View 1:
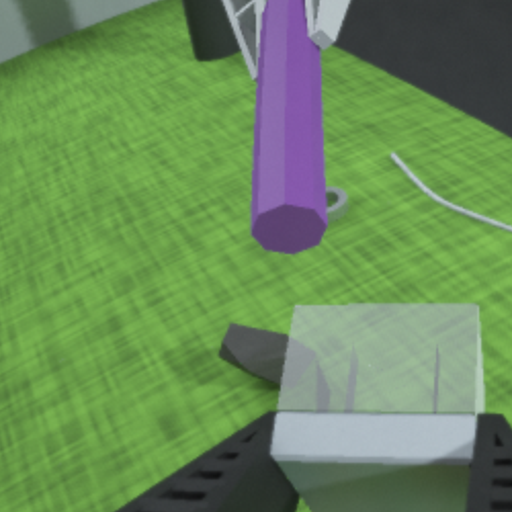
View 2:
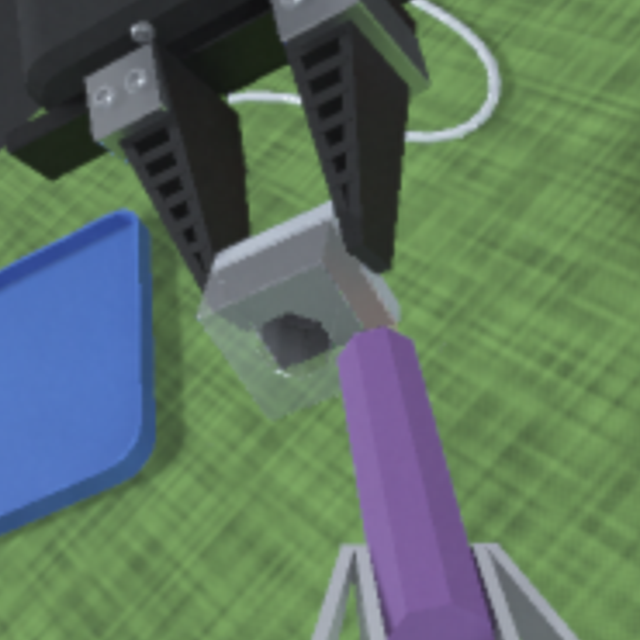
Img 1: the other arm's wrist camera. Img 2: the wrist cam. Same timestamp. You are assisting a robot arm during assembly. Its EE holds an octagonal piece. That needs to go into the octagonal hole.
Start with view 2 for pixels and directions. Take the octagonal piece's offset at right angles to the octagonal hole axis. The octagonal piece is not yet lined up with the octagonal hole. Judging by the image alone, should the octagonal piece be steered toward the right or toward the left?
Toward the left
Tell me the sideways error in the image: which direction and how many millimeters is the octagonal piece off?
Right, 14.5 mm
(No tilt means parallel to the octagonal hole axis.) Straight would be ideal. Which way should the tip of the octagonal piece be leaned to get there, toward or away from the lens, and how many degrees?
Toward the lens, 7°
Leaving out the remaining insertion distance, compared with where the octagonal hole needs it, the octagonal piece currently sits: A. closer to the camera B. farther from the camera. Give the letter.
A
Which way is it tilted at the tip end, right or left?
left
